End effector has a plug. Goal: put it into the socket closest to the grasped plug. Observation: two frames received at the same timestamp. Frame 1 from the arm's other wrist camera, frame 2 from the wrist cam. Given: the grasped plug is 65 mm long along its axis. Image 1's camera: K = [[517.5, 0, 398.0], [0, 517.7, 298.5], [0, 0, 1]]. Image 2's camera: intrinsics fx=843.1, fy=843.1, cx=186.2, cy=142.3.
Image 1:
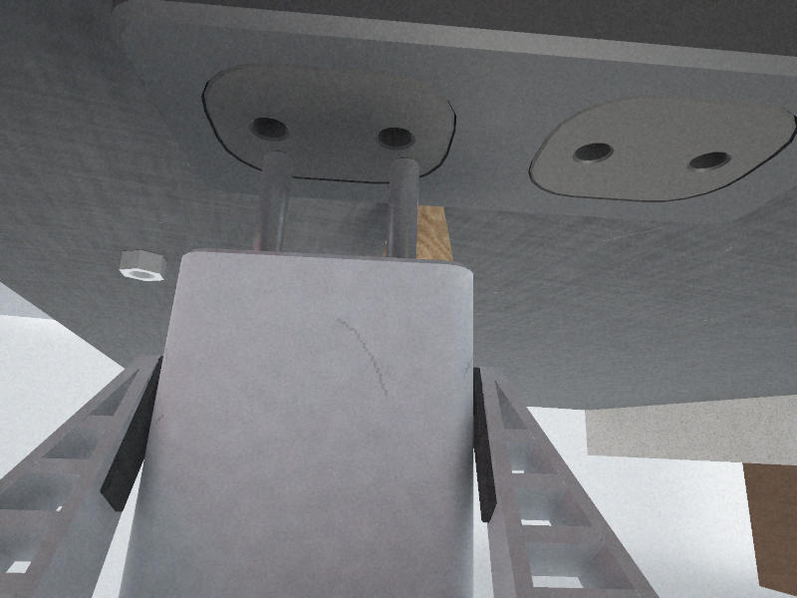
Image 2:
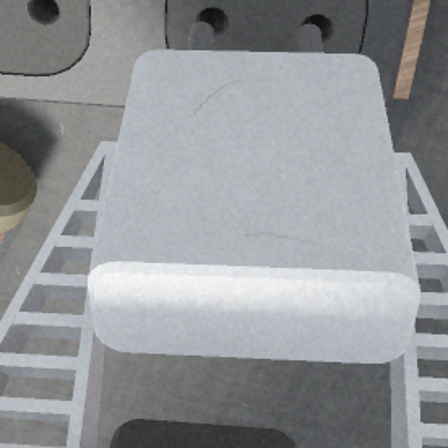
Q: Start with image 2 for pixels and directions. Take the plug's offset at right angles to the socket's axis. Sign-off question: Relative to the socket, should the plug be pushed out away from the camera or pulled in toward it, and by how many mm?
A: Out away from the camera, 0.7 mm
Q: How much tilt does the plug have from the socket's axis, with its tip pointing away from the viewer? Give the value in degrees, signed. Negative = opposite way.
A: -2
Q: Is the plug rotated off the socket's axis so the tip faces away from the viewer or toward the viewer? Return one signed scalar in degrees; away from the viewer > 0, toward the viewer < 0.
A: -2
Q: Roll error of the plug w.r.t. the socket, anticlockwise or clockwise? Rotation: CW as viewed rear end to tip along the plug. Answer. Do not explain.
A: anticlockwise
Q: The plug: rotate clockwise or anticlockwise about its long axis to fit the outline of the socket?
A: clockwise
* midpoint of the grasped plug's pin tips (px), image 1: (342, 160)
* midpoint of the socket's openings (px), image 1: (333, 134)
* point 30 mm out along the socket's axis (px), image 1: (318, 327)
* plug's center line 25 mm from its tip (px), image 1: (328, 319)
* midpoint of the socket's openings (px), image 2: (264, 25)
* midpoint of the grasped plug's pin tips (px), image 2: (255, 32)
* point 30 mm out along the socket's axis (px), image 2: (262, 117)
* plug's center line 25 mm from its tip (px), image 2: (253, 115)
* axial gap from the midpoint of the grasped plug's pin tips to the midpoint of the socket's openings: 3.9 mm
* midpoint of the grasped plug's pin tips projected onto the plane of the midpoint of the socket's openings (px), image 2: (255, 21)
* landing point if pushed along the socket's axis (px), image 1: (344, 137)
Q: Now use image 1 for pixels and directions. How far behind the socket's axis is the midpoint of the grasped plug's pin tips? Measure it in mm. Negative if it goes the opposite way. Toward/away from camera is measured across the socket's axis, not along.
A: 0.4
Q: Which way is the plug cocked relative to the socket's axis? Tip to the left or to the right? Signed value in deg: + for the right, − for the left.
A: 1
